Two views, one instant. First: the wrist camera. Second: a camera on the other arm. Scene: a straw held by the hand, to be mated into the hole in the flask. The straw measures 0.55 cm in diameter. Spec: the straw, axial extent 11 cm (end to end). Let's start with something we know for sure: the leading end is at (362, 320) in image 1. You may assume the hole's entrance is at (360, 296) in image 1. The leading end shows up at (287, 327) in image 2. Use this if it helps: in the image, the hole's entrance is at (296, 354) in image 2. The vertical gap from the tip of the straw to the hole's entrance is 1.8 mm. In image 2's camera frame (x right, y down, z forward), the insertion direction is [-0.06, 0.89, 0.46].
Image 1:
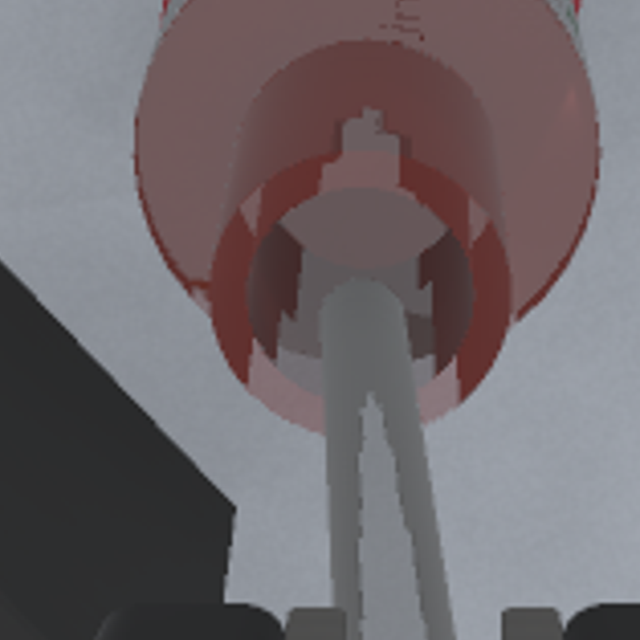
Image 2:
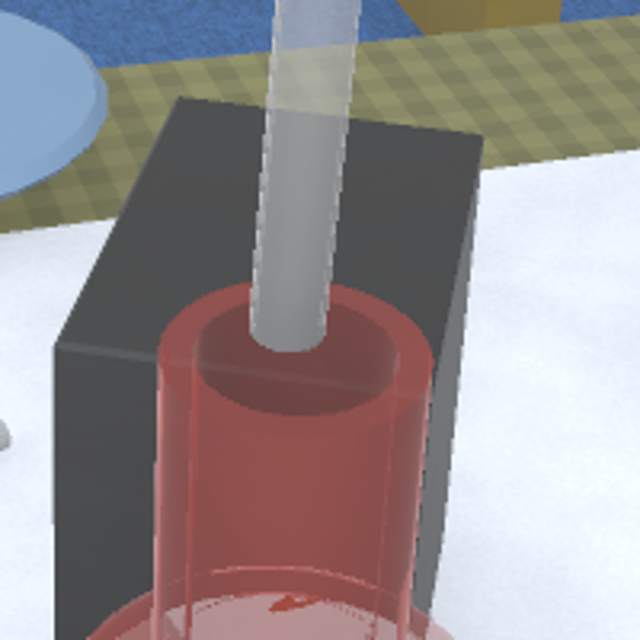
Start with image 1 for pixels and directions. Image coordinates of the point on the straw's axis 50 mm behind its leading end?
(385, 548)

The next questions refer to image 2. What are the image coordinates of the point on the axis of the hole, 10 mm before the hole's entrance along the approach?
(303, 236)

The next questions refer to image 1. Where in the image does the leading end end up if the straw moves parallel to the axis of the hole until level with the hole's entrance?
(362, 311)

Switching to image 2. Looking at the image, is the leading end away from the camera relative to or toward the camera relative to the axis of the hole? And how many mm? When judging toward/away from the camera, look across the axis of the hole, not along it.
away, 0.7 mm

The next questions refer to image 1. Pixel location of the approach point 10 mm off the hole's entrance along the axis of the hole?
(358, 345)

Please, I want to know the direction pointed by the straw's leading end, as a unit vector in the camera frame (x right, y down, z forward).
[-0.04, -0.23, 0.97]

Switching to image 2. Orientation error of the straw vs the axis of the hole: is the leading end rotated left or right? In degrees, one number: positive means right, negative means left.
-2

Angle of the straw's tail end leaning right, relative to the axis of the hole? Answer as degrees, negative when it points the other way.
2

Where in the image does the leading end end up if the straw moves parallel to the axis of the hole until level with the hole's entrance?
(285, 348)

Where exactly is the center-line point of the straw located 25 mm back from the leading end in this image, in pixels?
(315, 33)

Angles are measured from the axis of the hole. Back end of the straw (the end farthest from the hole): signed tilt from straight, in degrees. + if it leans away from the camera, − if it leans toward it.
-5°

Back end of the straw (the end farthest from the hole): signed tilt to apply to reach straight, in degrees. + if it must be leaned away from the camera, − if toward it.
5°
